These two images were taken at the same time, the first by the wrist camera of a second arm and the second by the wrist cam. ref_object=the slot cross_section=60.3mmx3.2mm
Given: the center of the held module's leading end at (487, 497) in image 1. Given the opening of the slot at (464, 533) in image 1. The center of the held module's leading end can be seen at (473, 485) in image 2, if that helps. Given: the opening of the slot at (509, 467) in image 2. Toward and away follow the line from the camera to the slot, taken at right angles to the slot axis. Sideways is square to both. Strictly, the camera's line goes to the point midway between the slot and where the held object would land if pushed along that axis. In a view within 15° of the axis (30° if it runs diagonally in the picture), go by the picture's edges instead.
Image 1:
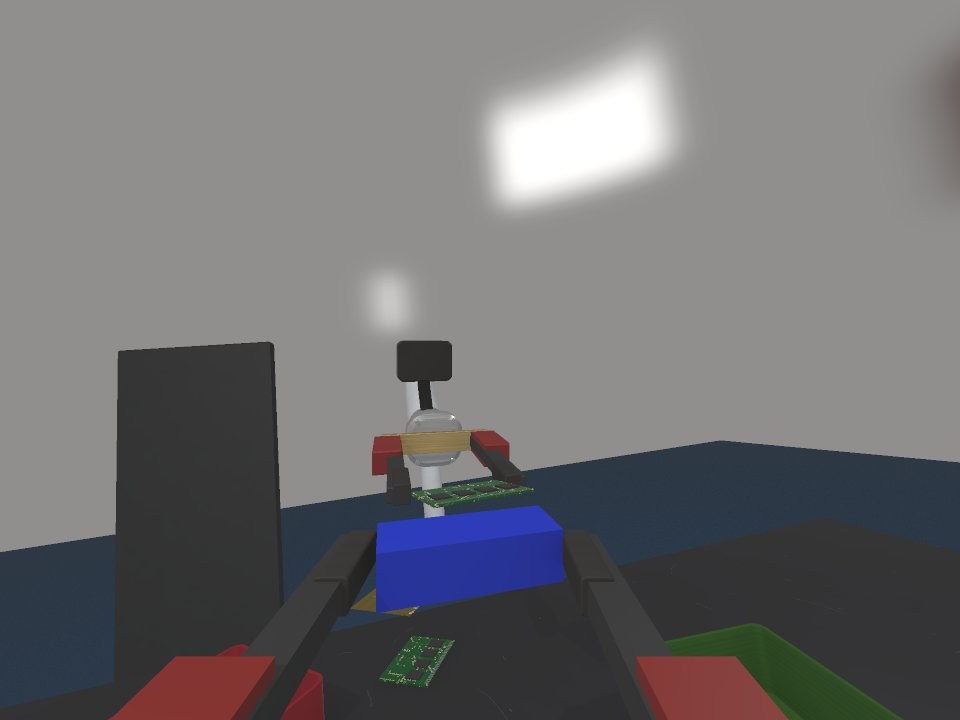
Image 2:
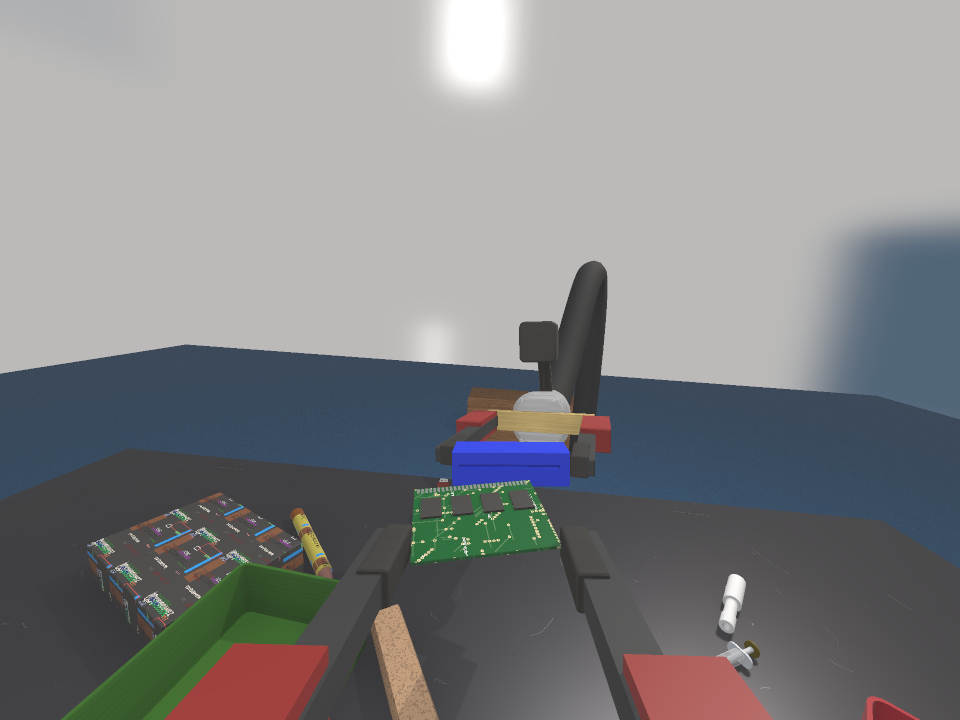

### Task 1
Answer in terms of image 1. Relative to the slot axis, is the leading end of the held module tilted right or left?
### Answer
right
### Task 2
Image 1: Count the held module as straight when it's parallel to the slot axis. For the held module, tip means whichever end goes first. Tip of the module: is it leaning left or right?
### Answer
Right.
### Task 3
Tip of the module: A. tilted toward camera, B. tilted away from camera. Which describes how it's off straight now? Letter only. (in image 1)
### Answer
A
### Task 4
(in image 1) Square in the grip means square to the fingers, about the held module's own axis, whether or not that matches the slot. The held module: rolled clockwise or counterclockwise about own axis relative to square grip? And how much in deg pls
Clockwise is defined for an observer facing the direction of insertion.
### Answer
clockwise, 1 degree
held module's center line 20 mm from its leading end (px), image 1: (472, 492)
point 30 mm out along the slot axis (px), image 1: (452, 506)
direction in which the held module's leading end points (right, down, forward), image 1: [0.43, -0.19, -0.88]
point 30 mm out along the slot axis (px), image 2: (510, 486)
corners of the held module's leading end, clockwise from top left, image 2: (416, 489), (527, 479), (527, 482), (416, 492)
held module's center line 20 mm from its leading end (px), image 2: (478, 510)
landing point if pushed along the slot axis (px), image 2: (477, 464)
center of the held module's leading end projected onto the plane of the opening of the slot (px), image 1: (506, 525)
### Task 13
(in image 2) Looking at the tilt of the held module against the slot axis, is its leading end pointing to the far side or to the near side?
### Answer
near side
